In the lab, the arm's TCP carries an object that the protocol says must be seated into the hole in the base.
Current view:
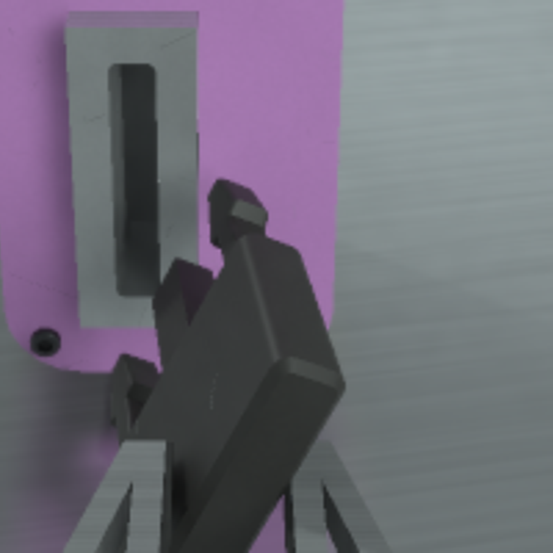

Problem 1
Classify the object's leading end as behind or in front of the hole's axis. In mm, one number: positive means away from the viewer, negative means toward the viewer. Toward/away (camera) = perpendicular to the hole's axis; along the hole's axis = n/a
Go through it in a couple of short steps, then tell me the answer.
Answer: Leading end at (181, 282), hole at (135, 184)
Gap along the axis ≈ 6.6 mm
Pushed straight in, it lands at (183, 250)
Its miss has a component of 62.2 px away from the viewer
Scale that way ≈ 6.47 px/mm
Offset = 62.2 / 6.47 = 9.6 mm
Answer: 9.6
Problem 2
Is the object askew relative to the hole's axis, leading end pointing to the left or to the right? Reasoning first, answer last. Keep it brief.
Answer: Leading end at (181, 282)
30 mm back along its center line: (212, 451)
If it were straight, that would be at (171, 466)
The difference has a component of 39.5 px to the right
At about 9.53 px/mm, that's 39.5 / 9.53 = 4.1 mm
Its back end leans asin(4.1 / 30) = 8° that way, so its leading end points to the left
Answer: Left
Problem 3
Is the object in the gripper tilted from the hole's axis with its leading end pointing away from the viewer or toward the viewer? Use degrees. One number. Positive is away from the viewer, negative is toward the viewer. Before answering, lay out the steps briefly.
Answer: If it were straight, the object would be seen about 38° from end-on
It's seen about 35° from end-on
Its back end leans 38 - 35 = 3° toward the viewer, so its leading end points away from the viewer
Answer: 3
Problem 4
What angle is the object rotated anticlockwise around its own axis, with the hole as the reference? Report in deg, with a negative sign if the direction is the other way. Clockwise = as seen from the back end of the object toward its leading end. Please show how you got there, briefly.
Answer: Across its leading end, its midline runs from (163, 276) to (199, 289)
Matched to the hole, that would run from (160, 284) to (201, 281)
So it's rolled about 27° clockwise
Answer: -27
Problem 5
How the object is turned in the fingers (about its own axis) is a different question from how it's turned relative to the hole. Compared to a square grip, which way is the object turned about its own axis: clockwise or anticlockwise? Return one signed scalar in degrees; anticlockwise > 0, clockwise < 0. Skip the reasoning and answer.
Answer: -27
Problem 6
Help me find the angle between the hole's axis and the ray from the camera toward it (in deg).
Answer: 34°
